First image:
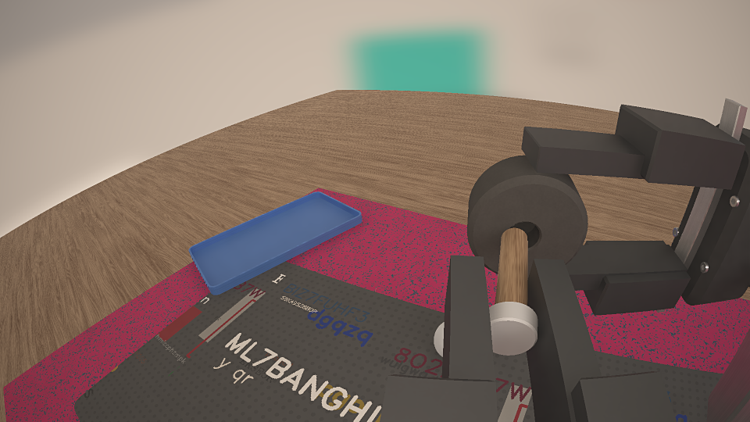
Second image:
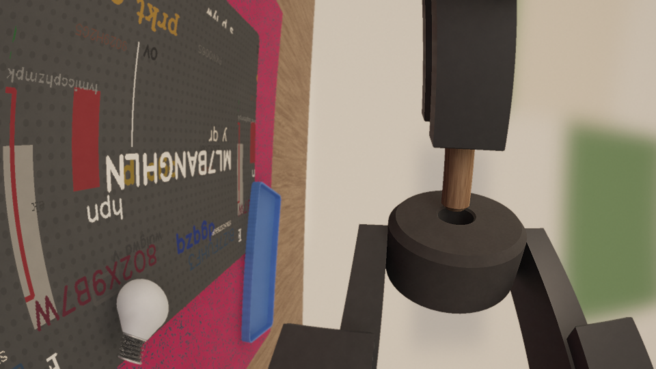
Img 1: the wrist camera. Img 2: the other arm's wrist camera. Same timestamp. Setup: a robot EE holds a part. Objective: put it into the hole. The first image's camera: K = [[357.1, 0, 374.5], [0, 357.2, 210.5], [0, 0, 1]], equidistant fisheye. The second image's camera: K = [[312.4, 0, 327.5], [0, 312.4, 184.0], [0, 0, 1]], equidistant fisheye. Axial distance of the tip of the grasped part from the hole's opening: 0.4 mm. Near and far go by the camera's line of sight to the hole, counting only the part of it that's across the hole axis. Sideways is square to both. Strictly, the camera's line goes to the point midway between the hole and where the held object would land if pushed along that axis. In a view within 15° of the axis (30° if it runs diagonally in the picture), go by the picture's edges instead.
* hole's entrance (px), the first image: [523, 237]
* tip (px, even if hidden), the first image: [514, 236]
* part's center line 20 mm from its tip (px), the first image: [512, 275]
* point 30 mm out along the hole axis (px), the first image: [532, 301]
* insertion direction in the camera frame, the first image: [0.25, -0.52, 0.82]
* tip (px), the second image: [454, 207]
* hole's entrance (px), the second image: [456, 214]
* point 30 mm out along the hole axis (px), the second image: [466, 114]
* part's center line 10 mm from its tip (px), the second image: [457, 176]
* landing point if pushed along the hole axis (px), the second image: [454, 209]
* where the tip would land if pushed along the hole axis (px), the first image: [514, 235]
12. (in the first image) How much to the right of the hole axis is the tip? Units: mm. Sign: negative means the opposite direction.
-3.2
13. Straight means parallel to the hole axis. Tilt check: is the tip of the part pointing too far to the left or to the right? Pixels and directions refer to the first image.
right
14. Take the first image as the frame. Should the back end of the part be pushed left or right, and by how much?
Right, 5.0°
